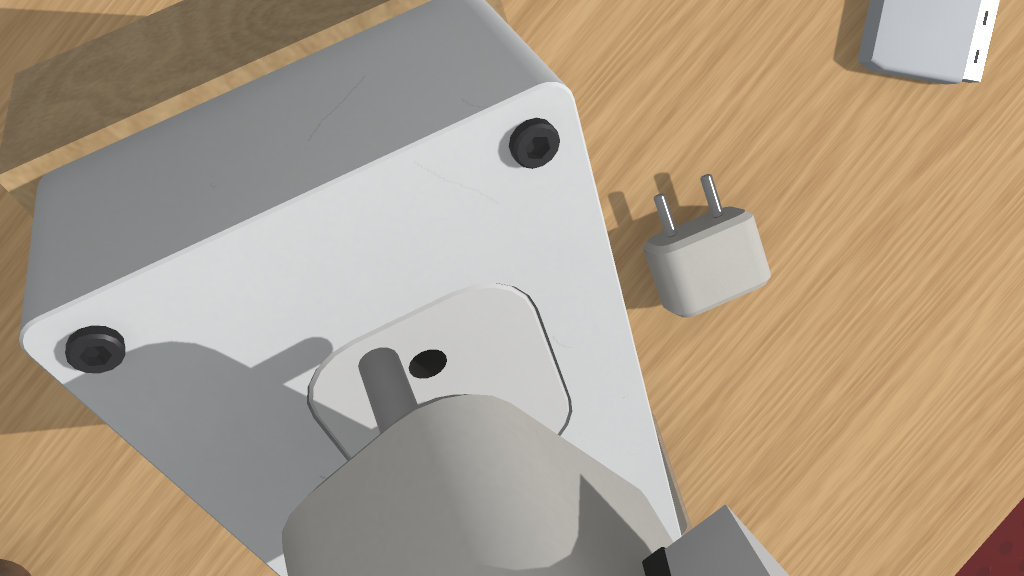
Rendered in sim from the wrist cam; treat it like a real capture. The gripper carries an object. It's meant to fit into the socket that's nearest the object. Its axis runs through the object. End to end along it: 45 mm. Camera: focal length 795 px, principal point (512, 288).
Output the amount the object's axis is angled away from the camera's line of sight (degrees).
49.8 degrees
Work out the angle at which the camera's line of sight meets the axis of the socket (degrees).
50.8 degrees
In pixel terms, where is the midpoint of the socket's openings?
(452, 408)
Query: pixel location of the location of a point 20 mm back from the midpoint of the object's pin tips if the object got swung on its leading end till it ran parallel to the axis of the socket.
(492, 539)
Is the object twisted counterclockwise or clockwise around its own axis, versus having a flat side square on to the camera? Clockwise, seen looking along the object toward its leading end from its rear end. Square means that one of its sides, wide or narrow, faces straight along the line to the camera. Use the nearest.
Counterclockwise
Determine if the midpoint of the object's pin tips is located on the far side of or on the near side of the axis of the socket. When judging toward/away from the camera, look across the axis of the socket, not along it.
Near side
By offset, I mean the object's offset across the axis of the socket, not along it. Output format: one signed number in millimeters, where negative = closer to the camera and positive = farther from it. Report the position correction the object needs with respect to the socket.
10.8
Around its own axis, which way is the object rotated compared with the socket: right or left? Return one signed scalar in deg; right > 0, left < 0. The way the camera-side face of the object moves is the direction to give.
-20.0
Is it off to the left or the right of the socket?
left
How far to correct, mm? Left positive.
-1.5 mm
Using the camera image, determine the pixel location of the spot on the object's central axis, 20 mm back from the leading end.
(494, 539)
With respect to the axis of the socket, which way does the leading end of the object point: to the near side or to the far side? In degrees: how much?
Near side, 0.6 degrees
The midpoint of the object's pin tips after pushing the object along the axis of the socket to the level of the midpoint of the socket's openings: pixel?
(419, 359)
